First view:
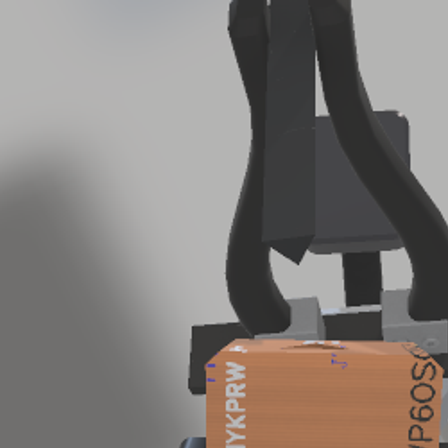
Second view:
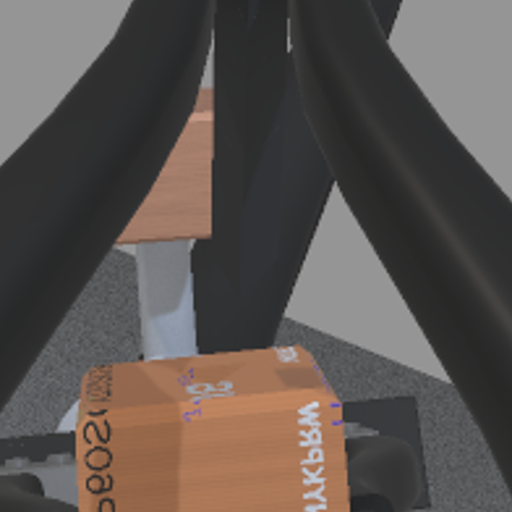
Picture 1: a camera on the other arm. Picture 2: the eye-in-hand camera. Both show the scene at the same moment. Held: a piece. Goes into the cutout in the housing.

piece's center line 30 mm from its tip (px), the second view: (249, 53)

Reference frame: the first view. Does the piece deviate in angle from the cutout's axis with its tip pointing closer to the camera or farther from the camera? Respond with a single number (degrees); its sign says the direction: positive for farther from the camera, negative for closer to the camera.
-35

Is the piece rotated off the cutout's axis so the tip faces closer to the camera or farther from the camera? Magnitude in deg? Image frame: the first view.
closer, 35 deg

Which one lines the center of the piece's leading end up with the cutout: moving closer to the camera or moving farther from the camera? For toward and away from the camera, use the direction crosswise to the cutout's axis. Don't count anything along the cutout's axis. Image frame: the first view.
closer

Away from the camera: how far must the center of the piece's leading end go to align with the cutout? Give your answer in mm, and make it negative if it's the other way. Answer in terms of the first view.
-9.4
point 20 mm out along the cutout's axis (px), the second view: (199, 203)
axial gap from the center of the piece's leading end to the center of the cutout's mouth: 13.4 mm
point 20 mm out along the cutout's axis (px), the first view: (319, 193)

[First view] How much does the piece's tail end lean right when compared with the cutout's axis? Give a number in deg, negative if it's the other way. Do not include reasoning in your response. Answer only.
-1
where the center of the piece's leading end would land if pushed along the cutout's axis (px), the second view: (251, 391)

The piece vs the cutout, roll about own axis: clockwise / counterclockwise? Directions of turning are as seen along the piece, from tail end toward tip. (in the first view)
clockwise
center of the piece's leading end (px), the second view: (242, 270)
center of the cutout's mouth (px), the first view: (316, 346)
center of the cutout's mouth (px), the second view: (211, 372)

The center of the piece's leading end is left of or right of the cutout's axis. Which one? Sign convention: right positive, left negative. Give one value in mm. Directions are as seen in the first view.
-3.7
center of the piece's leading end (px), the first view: (291, 247)
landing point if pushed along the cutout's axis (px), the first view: (290, 340)
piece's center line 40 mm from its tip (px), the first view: (294, 44)

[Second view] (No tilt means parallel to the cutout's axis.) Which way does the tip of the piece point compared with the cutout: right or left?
Left

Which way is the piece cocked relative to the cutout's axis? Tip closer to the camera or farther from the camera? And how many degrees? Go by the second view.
farther, 35 deg

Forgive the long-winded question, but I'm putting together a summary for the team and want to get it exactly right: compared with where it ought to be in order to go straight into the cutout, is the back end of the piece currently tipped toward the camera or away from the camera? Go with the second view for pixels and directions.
Toward
